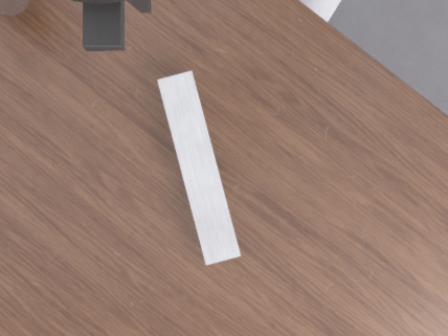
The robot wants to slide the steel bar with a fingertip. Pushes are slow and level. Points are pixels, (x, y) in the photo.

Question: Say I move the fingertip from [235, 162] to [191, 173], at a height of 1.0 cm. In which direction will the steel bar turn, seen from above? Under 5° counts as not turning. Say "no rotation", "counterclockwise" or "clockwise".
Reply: clockwise
